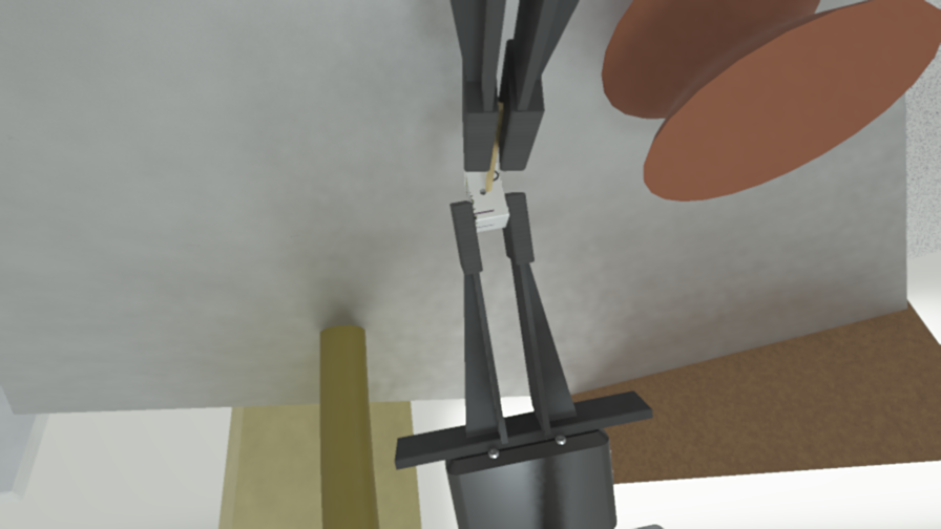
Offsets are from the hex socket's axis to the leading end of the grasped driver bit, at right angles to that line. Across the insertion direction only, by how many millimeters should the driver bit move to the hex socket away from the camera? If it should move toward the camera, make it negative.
-1.2 mm
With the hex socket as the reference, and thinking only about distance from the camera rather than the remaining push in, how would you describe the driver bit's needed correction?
Closer to the camera
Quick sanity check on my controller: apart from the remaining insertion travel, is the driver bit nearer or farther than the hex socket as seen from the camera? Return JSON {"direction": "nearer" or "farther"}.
{"direction": "farther"}
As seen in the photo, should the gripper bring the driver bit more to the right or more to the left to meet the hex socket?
It should bring it more to the left.
